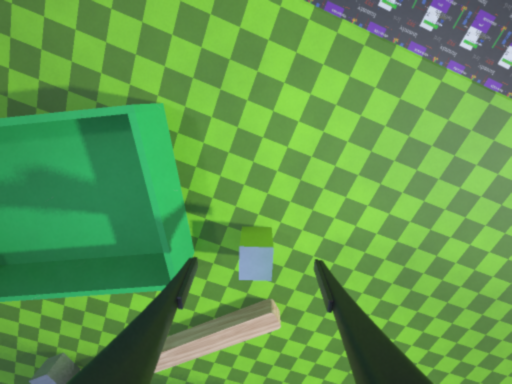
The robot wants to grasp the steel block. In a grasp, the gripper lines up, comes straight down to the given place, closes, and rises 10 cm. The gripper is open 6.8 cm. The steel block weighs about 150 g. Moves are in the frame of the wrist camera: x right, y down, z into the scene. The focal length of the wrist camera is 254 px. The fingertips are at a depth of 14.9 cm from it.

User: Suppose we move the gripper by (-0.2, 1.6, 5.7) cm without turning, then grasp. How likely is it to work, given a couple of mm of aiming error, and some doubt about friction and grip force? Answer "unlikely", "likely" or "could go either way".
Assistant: could go either way
